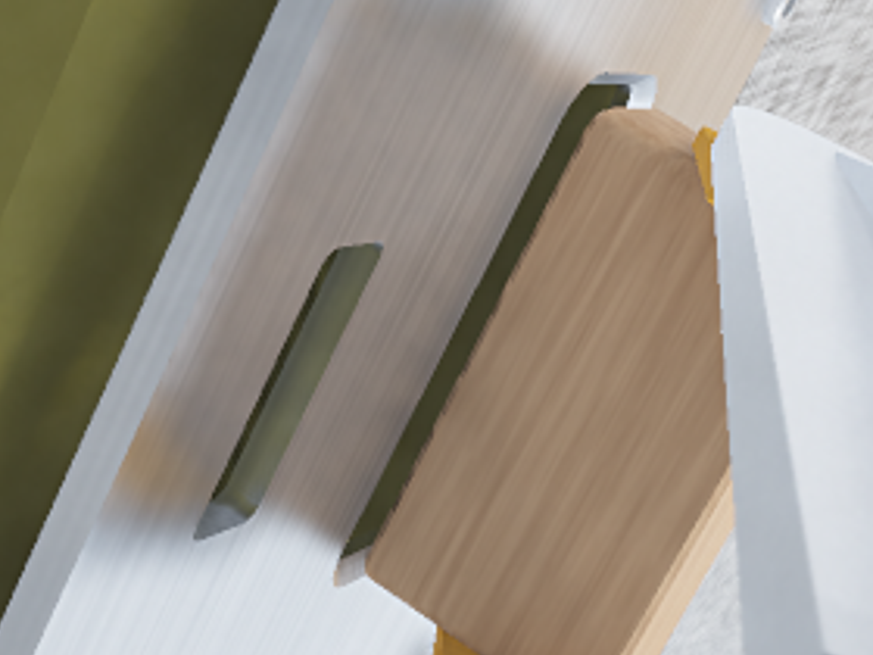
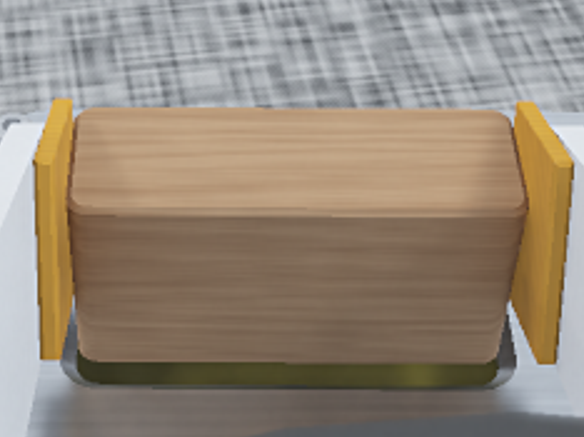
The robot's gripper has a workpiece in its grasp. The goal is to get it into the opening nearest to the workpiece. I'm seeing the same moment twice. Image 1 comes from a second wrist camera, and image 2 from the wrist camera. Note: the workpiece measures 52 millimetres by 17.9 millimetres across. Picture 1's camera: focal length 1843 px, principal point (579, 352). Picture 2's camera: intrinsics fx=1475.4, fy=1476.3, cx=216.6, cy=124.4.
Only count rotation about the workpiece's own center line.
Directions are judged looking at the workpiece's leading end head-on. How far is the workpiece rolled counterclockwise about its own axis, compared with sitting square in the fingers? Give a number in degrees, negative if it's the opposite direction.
0
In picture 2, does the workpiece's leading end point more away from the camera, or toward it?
Away
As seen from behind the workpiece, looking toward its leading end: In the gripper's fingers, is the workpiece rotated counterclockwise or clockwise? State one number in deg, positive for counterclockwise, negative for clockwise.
0
